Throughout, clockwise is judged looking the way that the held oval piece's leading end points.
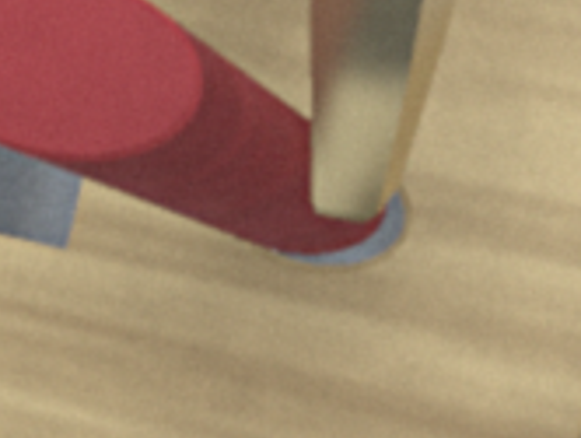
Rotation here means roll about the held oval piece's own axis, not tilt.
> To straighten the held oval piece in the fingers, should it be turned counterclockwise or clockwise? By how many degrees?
counterclockwise, 3°
